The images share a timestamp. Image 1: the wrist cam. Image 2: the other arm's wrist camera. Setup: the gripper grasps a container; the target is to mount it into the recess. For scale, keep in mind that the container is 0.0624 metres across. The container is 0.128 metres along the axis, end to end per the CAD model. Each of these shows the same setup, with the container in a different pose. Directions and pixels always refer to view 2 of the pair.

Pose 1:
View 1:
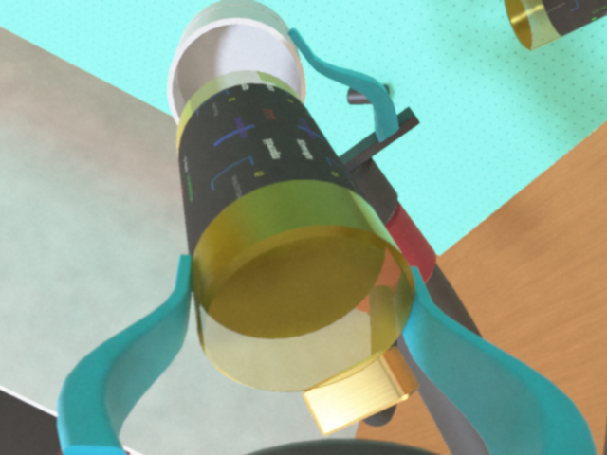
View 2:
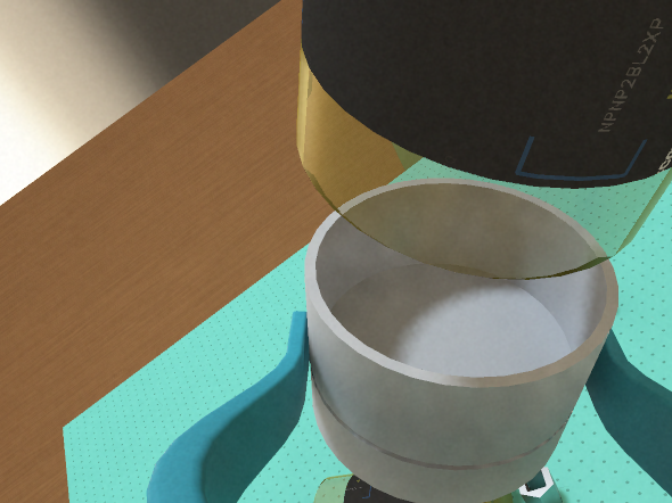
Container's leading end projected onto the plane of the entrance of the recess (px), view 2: (448, 292)

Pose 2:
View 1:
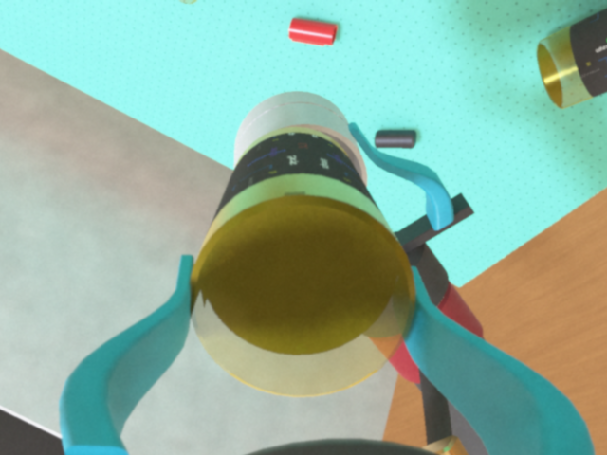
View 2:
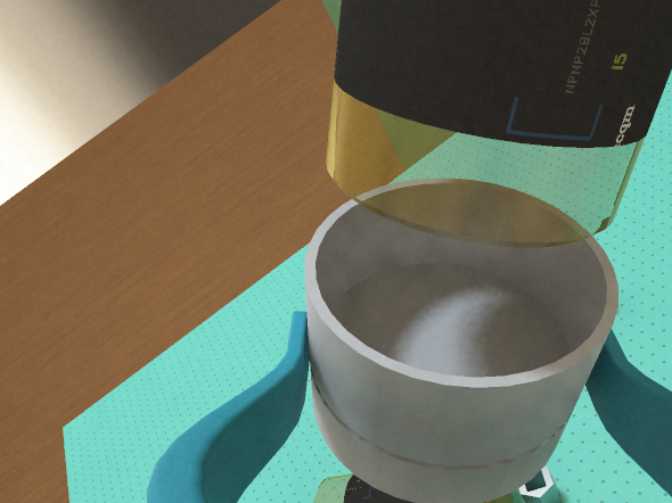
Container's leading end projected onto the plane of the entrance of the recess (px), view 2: (457, 241)

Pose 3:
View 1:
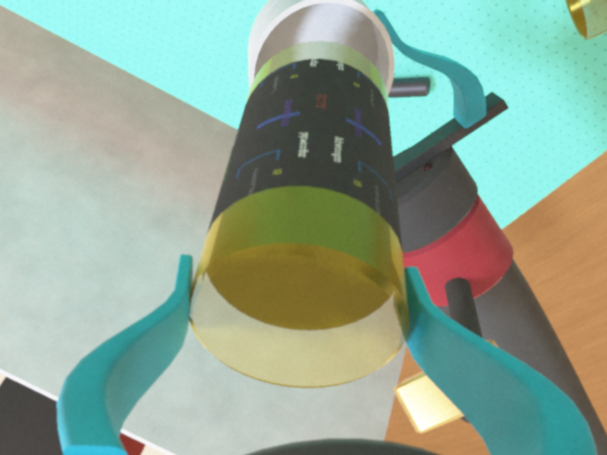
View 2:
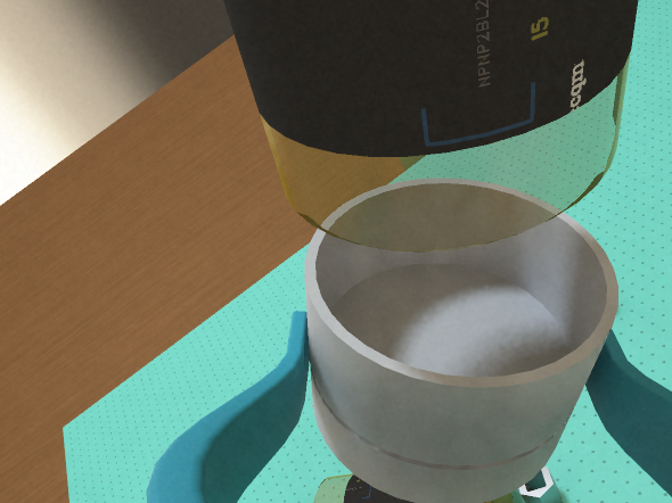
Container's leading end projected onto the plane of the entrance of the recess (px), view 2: (426, 266)

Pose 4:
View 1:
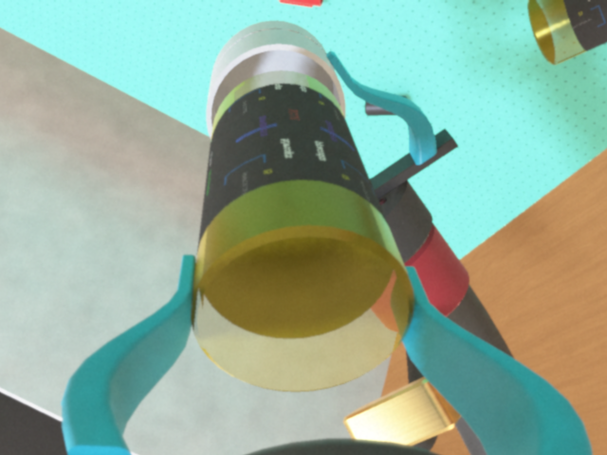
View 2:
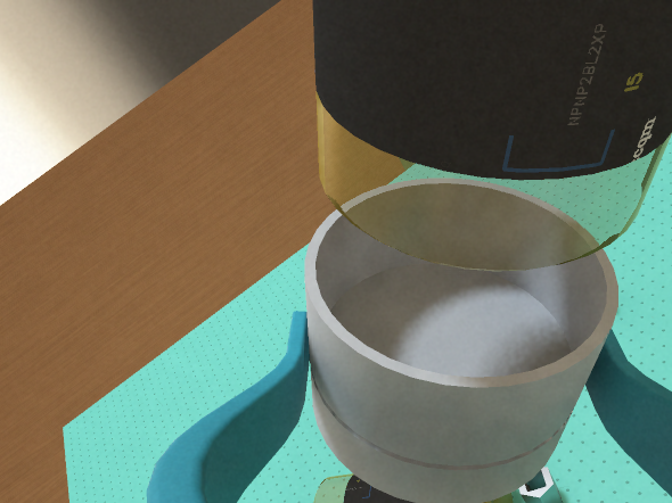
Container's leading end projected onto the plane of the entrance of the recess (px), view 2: (459, 265)
